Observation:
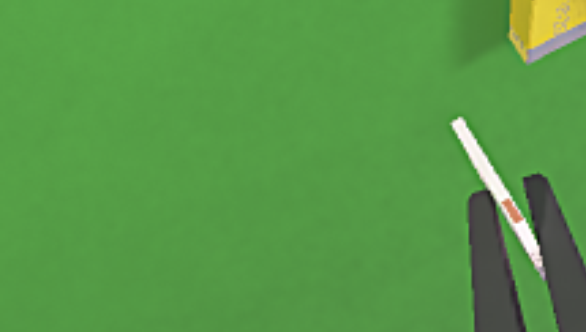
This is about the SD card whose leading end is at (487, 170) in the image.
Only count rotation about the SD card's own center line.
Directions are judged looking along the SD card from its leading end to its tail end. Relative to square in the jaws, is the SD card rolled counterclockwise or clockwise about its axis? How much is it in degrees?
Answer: Counterclockwise, 16.7°
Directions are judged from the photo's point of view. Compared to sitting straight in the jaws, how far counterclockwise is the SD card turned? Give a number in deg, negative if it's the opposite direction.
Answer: 16.7
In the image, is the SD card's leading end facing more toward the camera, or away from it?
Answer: Toward
